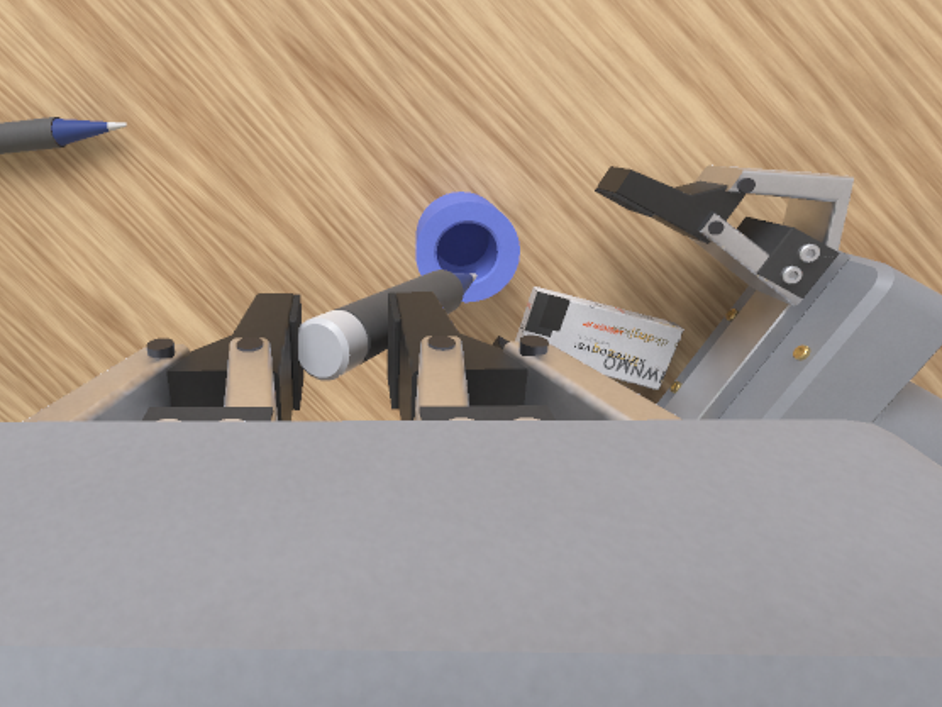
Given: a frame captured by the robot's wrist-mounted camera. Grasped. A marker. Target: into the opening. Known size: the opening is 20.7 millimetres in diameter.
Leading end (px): (475, 275)
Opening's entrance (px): (467, 253)
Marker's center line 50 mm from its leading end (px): (414, 304)
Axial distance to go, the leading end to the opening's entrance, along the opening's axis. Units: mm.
Can't tell exactly from nearly end-on: probably 5 to 28 mm. A side view would settle it.
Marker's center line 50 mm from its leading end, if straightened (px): (493, 319)
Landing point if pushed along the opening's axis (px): (472, 268)
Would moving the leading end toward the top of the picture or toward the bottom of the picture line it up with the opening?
Up
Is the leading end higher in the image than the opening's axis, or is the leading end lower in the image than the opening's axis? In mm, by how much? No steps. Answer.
Lower, 5.3 mm
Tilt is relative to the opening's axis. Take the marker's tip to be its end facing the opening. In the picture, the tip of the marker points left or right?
right
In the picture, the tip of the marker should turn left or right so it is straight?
left
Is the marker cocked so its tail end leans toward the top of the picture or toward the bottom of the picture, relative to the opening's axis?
Up
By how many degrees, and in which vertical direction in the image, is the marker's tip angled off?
2° down
